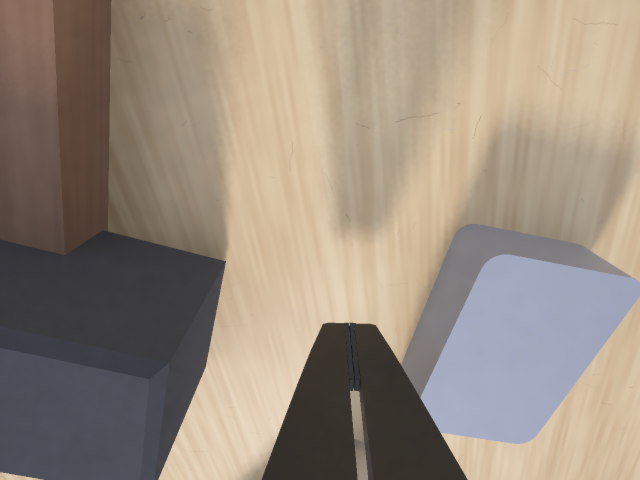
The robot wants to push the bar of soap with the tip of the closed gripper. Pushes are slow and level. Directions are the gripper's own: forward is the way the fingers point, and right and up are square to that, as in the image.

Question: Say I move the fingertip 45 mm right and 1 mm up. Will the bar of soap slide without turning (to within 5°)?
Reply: No
